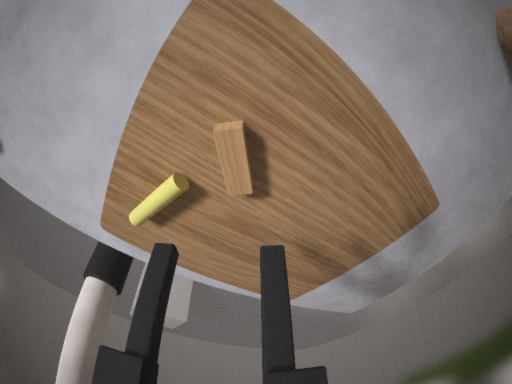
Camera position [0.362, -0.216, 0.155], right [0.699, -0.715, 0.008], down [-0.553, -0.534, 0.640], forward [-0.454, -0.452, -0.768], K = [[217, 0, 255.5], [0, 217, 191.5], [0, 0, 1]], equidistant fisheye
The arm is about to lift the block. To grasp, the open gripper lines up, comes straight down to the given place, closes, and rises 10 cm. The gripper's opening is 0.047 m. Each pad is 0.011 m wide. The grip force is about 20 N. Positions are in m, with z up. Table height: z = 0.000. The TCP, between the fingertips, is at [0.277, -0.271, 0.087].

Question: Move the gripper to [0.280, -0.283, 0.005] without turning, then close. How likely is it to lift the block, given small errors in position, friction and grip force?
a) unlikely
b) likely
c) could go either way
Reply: c

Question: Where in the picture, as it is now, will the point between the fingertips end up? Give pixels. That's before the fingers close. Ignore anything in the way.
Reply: [242, 174]

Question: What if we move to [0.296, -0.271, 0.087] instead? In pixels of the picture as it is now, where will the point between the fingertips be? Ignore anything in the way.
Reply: [239, 236]

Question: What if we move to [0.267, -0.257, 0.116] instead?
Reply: [176, 295]

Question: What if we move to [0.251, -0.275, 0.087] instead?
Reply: [199, 269]

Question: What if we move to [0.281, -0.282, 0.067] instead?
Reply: [238, 229]

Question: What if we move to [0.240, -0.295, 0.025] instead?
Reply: [222, 221]

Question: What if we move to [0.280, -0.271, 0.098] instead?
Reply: [218, 265]

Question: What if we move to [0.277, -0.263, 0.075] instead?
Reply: [208, 228]

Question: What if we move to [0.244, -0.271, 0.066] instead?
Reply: [193, 244]
